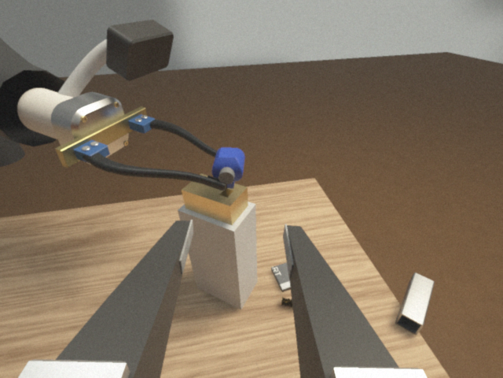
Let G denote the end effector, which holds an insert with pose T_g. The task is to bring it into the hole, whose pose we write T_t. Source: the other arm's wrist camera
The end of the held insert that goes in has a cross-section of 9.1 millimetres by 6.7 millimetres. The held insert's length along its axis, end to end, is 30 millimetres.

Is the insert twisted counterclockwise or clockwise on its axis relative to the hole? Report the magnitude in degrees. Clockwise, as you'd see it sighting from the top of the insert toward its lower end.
Hard to tell from this view: probably between 5° counterclockwise and 41° counterclockwise. A closer look or another angle would help.
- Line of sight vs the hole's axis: 53°
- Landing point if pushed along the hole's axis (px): x=230, y=194
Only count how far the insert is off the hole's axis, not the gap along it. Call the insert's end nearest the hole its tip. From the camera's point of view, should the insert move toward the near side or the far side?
Toward the far side.
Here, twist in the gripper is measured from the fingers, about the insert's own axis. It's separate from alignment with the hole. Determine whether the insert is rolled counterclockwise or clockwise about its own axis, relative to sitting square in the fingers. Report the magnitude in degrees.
Unclear from this view: somewhere between 8° clockwise and 28° counterclockwise. A closer look or another angle would help.
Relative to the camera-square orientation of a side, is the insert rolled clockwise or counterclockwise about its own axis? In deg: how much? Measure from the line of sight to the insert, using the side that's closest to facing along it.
Unclear from this view: probably between 16° clockwise and 20° counterclockwise. I'd look again from closer, or from another side.
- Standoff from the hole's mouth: 9.5 mm
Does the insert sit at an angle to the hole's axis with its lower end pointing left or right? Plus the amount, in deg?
Left, 1°
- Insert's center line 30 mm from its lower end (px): x=228, y=152
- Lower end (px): x=230, y=185
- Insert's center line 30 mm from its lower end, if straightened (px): x=227, y=151
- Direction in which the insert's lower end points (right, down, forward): [-0.01, 0.78, 0.63]
